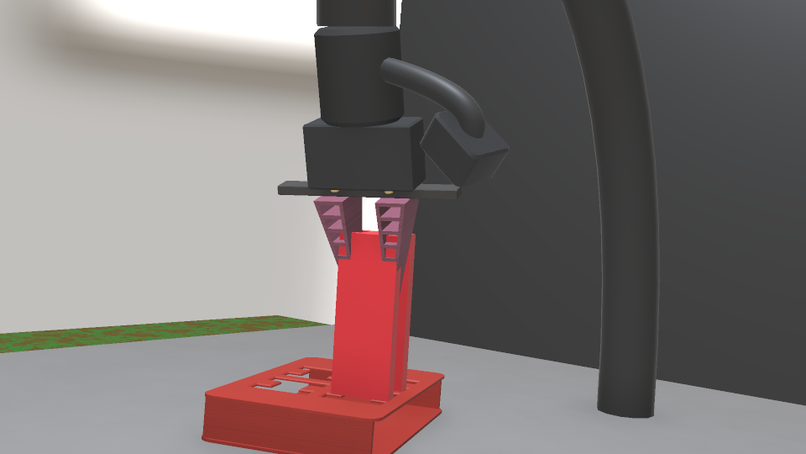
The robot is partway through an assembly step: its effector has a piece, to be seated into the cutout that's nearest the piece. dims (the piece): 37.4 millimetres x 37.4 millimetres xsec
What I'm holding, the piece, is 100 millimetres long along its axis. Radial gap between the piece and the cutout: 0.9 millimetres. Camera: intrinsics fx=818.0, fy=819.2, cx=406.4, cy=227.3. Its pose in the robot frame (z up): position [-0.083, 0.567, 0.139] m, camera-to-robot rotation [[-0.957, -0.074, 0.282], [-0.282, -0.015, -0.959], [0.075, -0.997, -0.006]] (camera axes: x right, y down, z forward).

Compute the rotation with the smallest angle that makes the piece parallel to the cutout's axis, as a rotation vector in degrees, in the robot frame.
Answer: [3, 0, 0]
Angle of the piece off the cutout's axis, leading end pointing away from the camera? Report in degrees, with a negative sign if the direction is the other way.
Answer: +2
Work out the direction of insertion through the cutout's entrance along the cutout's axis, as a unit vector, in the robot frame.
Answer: [0.00, 0.00, -1.00]
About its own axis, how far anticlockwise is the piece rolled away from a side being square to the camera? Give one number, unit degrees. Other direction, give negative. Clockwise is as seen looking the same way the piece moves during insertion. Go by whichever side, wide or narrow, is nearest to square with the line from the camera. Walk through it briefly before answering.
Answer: Across its leading end, its midline runs from [341, 387] to [397, 394]
Square to the camera, that would run from [339, 389] to [398, 392]
So it's rolled about 19° clockwise
=> -19
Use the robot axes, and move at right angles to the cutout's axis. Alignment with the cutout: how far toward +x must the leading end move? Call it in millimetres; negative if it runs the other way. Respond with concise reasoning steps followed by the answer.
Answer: Move to the right ≈ -5.7 mm, along [-0.95, -0.32, 0.00]
Move further from the camera ≈ 1.4 mm, along [0.32, -0.95, 0.00]
x: -5.7 × -0.95 + 1.4 × 0.32 = 5.9 mm
=> +5.9
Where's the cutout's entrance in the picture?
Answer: [360, 394]
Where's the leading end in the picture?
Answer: [369, 391]
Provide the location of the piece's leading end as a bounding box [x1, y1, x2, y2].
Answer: [333, 381, 404, 401]
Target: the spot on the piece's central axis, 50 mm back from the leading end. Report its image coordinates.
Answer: [374, 312]
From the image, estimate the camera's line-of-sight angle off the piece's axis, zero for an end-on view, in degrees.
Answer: 76 deg
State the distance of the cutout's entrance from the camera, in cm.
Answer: 53.2 cm
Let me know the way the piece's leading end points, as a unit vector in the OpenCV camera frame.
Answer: [-0.06, 1.00, 0.05]
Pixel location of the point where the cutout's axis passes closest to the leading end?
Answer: [360, 389]
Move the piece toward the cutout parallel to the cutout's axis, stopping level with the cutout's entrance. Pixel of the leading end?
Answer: [369, 395]
